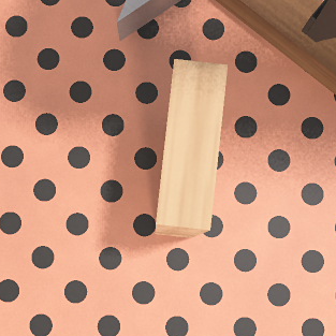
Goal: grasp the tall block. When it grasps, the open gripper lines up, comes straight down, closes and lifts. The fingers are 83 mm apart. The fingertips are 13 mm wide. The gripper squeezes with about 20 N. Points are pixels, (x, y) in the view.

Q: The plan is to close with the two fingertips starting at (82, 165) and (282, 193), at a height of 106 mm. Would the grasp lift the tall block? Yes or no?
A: Yes
